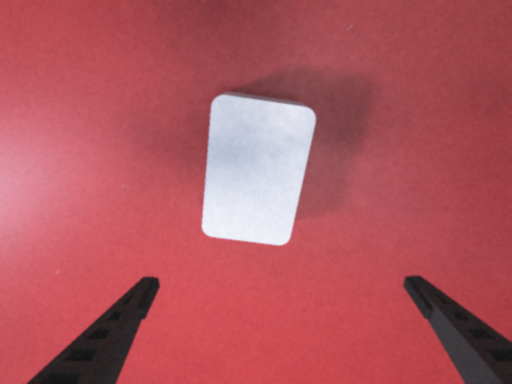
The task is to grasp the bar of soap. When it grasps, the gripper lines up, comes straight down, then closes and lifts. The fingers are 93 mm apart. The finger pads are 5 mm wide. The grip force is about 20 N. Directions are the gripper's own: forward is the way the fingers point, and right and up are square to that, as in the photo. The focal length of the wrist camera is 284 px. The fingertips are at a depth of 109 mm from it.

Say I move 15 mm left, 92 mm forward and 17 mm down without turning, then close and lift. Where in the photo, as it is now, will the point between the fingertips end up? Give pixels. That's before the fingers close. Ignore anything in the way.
[249, 210]

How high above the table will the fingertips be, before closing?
7 mm

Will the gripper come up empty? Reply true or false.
false

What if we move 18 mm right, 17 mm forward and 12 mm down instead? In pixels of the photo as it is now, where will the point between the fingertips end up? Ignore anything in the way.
[316, 276]

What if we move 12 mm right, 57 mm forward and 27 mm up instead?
[297, 165]

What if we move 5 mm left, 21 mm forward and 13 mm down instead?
[265, 273]

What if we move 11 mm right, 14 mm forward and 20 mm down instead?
[301, 295]

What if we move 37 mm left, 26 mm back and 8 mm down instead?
[167, 358]

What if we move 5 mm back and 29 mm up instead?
[283, 218]

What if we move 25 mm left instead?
[216, 280]

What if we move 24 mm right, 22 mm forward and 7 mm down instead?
[329, 259]
